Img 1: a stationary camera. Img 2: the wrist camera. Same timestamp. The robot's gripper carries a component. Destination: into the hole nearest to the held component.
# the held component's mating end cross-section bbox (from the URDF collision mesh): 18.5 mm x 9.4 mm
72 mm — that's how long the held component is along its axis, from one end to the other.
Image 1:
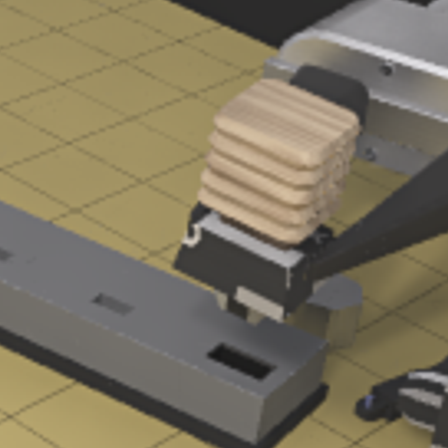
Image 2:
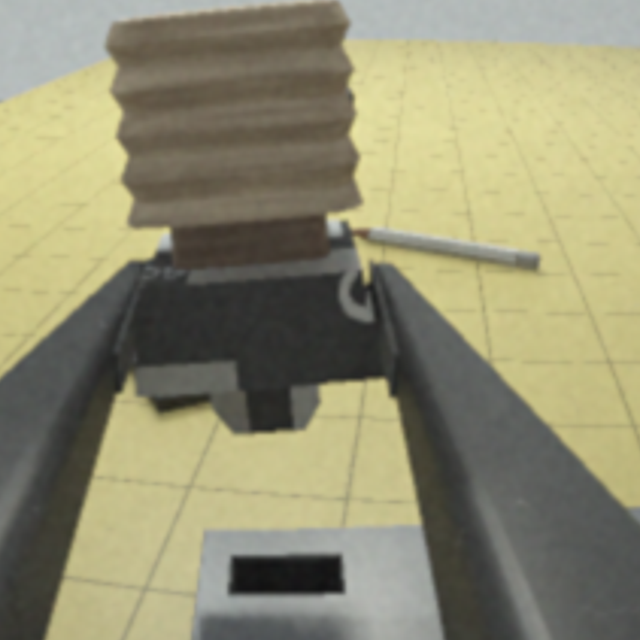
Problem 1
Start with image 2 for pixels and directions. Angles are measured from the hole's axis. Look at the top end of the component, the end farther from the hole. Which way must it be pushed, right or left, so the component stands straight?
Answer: Right
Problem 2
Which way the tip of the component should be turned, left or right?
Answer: It should be turned to the left.
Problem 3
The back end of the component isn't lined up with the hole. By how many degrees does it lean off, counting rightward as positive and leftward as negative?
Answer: -4°
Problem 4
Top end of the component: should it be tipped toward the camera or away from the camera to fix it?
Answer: toward
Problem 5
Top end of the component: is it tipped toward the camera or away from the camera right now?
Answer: away
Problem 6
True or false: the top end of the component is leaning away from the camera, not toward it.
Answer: True
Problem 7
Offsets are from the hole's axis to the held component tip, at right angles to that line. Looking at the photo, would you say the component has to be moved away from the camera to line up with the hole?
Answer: No
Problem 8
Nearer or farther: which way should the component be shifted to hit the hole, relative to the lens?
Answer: Nearer
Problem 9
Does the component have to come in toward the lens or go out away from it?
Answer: in
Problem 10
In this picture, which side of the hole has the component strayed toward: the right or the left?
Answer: It has strayed toward the left.
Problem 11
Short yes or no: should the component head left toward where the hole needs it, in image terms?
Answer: No
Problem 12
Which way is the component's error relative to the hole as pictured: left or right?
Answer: Left
